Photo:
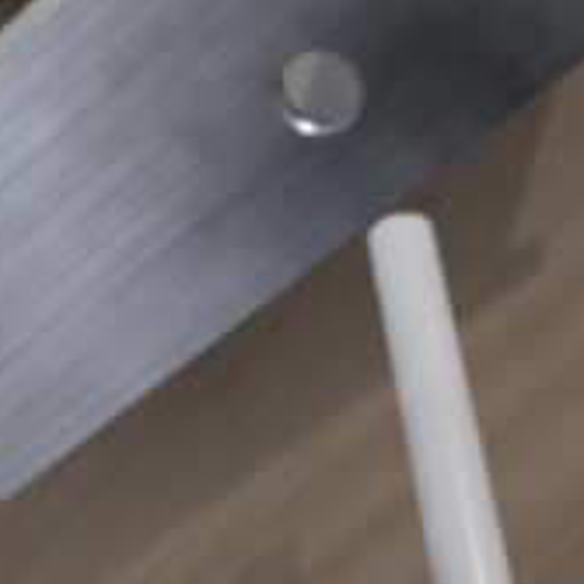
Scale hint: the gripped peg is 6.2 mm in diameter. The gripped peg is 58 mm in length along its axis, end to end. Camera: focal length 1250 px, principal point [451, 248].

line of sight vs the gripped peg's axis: 57°
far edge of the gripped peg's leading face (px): [388, 250]
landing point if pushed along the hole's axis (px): [406, 189]

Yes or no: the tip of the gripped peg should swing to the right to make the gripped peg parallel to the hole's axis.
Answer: yes

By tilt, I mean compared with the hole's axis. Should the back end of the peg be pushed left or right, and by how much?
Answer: Left, 20°

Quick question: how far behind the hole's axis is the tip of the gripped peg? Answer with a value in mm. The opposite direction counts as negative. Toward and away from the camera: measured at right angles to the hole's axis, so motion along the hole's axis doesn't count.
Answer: 8.2

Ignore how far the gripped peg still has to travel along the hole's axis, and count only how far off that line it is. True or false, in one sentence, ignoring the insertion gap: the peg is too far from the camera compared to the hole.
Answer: True, it is too far from the camera.
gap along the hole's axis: 11.3 mm
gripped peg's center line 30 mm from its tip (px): [460, 523]

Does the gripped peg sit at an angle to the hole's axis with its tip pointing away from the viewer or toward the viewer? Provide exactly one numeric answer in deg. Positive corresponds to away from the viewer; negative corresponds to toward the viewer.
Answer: -29
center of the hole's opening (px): [319, 90]
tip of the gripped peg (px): [400, 232]
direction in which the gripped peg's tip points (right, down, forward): [-0.19, -0.83, 0.52]
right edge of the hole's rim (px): [357, 100]
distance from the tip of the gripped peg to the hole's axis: 13.9 mm
